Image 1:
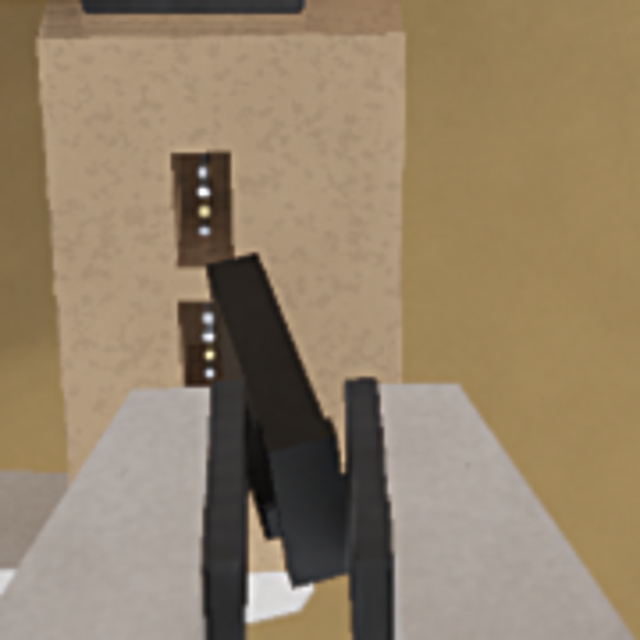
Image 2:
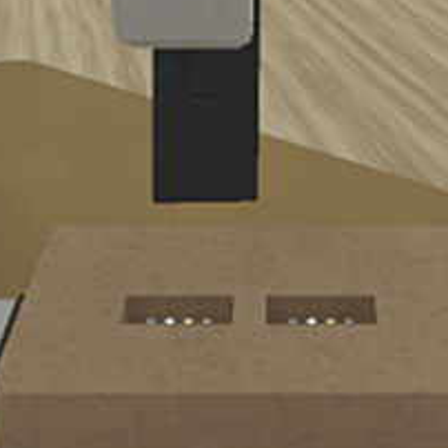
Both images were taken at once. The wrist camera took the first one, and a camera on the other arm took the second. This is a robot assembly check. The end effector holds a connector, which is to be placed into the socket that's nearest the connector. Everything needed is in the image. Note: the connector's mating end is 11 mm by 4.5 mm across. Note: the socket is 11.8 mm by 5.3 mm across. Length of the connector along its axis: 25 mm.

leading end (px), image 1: [240, 311]
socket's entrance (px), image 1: [203, 210]
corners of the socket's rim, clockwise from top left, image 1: [170, 152], [230, 151], [234, 267], [176, 268]
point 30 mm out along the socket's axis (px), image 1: [187, 421]
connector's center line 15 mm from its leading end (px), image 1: [280, 422]
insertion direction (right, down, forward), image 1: [-0.01, -0.37, 0.93]
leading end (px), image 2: [204, 197]
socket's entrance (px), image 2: [178, 309]
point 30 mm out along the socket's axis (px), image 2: [167, 45]
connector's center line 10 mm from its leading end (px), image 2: [205, 104]
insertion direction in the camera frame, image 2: [0.00, 0.94, 0.35]
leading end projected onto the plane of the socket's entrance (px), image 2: [207, 291]
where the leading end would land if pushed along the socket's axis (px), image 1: [242, 238]
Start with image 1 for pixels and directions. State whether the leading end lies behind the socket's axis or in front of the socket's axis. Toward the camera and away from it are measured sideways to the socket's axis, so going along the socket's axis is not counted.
behind
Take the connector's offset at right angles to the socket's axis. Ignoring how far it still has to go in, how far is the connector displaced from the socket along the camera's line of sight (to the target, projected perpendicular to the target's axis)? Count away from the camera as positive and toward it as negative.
+2.6 mm
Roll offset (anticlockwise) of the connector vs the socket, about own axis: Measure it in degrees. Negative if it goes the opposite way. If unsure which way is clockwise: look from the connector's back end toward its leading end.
7
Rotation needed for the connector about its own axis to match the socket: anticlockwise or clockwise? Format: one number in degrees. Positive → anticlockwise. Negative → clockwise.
-7
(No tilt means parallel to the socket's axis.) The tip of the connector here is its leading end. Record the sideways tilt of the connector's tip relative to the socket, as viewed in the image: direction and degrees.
Left, 13°
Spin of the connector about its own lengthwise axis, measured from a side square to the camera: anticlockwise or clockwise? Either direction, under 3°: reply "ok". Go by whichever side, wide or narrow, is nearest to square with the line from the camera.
clockwise
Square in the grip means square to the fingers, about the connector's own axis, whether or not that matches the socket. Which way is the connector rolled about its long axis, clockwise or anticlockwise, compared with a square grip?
anticlockwise
